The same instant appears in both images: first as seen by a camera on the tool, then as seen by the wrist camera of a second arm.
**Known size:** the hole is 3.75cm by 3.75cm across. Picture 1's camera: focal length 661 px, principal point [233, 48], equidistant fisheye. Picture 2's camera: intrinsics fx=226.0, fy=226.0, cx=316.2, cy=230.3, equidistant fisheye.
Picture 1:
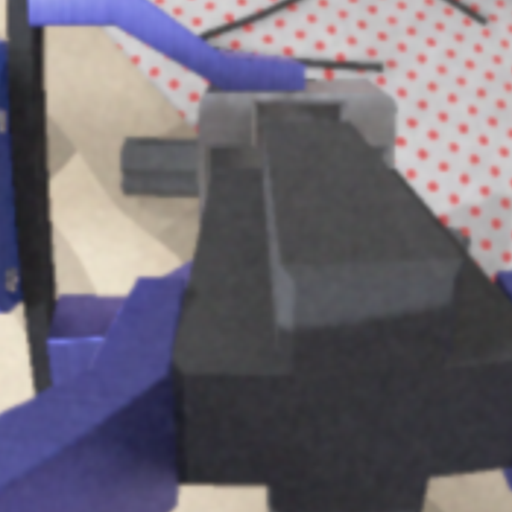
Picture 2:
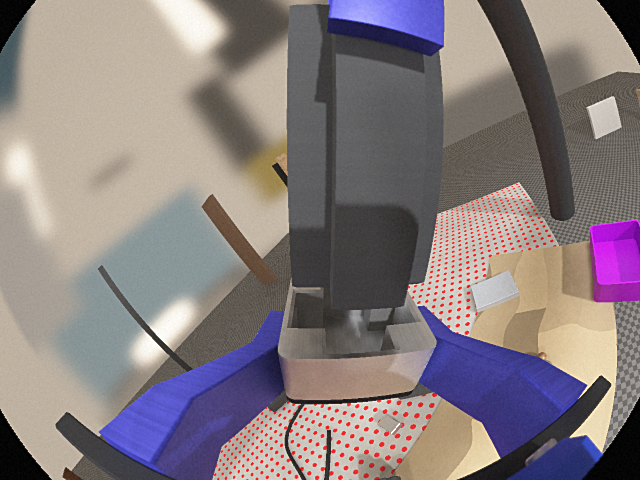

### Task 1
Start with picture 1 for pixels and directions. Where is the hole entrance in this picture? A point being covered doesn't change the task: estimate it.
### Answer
[296, 189]

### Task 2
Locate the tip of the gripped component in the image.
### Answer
[303, 207]

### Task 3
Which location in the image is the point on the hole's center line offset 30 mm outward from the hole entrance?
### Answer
[309, 238]

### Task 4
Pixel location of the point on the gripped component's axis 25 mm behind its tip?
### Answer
[315, 254]

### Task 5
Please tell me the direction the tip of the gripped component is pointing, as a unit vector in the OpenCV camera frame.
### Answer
[0.02, -0.07, 1.00]

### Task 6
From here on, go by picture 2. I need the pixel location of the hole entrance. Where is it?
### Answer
[352, 306]

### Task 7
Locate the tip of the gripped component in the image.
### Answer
[356, 273]

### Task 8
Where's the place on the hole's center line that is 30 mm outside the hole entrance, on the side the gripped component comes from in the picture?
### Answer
[360, 213]

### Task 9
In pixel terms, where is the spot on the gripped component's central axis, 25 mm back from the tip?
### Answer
[362, 188]

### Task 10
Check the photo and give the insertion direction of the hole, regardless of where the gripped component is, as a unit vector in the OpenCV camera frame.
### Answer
[0.00, 0.95, 0.32]

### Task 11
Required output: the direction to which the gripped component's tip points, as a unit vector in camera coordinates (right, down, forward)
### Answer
[0.00, 0.95, 0.32]

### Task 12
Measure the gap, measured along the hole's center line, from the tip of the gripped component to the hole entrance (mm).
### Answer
11.7

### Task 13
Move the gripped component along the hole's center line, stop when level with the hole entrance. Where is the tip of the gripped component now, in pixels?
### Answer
[353, 305]

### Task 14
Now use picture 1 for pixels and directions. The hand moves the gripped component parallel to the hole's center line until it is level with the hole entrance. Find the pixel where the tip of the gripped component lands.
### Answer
[299, 191]

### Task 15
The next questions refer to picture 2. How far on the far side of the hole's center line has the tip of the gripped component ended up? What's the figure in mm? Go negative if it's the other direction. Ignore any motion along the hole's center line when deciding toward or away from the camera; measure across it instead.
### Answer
0.5

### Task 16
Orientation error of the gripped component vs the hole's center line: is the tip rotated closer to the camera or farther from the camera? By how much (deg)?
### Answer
0 deg

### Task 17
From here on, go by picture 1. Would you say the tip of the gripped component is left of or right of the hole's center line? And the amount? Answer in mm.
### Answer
0.4 mm right
